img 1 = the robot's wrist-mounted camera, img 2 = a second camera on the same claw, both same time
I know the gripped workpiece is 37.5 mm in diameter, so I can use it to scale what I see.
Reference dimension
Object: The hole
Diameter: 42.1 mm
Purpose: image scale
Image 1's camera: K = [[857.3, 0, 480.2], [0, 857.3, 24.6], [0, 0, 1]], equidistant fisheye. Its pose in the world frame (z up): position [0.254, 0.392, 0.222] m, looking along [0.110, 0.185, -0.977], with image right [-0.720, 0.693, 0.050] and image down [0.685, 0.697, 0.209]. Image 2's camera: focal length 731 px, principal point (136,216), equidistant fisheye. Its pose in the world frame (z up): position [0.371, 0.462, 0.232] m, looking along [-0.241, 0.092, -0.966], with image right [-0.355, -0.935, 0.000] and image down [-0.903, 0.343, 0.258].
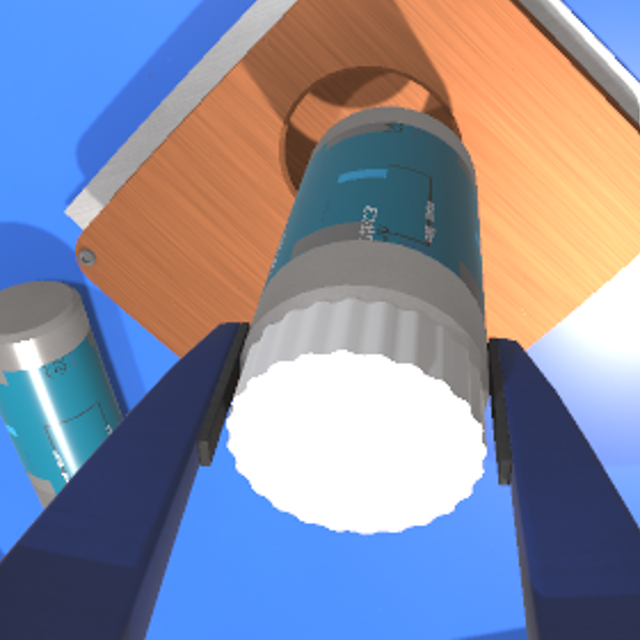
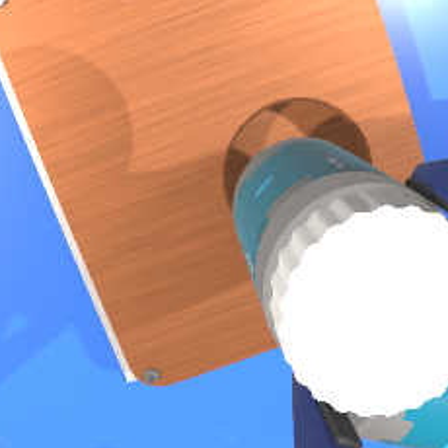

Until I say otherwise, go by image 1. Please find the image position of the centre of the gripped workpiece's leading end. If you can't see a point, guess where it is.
(392,181)
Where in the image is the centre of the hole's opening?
(370,155)
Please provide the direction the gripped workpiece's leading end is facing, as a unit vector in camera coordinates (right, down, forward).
[-0.03, -0.27, 0.96]
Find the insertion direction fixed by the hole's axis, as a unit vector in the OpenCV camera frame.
[-0.05, -0.21, 0.98]
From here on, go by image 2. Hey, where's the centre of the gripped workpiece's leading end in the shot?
(301,205)
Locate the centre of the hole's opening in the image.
(299,174)
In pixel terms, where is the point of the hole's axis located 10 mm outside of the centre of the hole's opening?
(306,182)
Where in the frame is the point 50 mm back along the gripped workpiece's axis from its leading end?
(342,256)
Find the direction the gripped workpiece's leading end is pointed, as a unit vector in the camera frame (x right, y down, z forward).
[0.05, -0.22, 0.97]
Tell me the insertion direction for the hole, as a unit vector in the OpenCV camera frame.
[0.00, -0.26, 0.97]
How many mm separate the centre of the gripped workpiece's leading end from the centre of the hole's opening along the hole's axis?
15.6 mm
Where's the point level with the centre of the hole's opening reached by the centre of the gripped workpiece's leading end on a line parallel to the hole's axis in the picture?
(289,192)
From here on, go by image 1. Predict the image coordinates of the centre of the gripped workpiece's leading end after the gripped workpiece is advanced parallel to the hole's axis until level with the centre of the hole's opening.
(395,156)
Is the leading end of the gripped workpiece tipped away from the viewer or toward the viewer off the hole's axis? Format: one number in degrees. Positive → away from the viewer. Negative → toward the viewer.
-3.8
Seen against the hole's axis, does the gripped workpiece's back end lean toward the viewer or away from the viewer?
Away
